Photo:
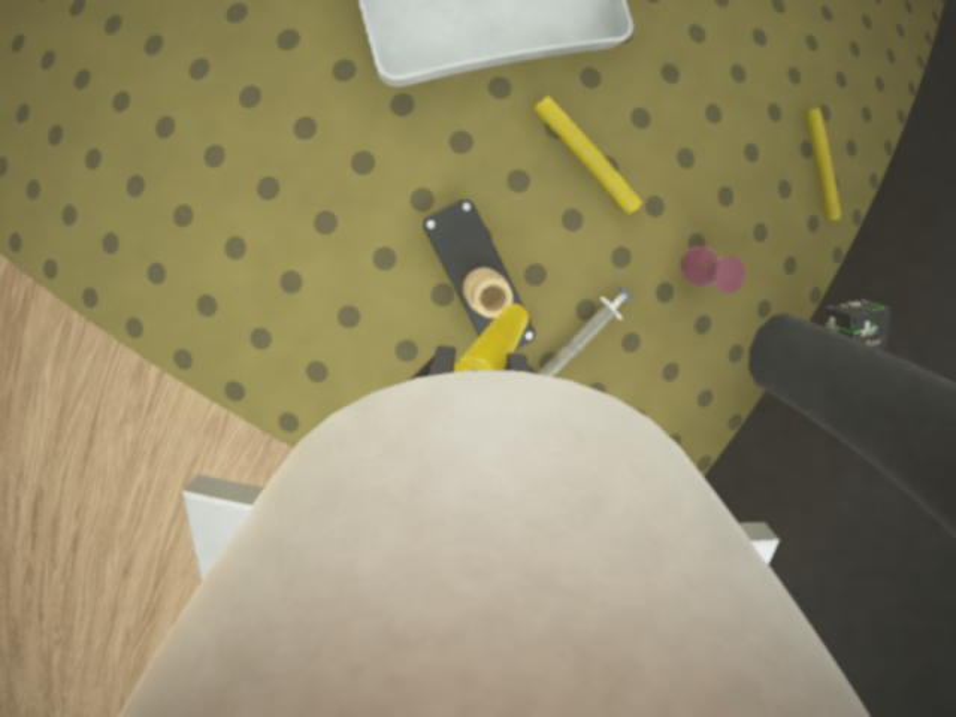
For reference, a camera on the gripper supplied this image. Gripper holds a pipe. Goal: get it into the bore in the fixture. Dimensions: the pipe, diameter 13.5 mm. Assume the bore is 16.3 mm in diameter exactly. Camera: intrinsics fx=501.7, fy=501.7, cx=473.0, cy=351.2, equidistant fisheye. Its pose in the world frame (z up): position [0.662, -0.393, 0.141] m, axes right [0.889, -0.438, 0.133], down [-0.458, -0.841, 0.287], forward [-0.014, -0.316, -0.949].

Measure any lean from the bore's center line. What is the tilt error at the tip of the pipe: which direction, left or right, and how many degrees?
Right, 19°

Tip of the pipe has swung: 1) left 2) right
2

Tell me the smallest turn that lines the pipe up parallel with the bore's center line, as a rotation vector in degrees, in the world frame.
[10, 16, 0]

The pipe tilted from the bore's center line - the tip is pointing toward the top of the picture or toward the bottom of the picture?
down

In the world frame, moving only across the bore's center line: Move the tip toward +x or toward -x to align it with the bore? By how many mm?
-x, 1 mm

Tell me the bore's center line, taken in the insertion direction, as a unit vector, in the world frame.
[0.00, 0.00, -1.00]

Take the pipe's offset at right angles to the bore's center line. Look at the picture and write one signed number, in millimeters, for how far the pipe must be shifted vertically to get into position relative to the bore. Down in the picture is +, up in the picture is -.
+2 mm

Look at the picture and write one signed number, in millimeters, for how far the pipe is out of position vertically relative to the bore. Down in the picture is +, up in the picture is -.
-2 mm

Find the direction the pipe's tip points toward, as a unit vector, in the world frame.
[0.27, -0.18, -0.94]

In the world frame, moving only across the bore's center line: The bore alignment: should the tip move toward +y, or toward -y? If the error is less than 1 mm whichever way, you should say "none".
-y

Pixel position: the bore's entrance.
x=493, y=298

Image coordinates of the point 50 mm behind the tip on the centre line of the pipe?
x=498, y=341

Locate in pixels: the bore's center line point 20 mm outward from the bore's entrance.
x=499, y=305

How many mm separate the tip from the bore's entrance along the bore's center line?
Can't tell exactly when looking along the axis: probably 34 to 65 mm. A look from the side would help.

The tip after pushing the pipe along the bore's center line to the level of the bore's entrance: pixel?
x=492, y=295
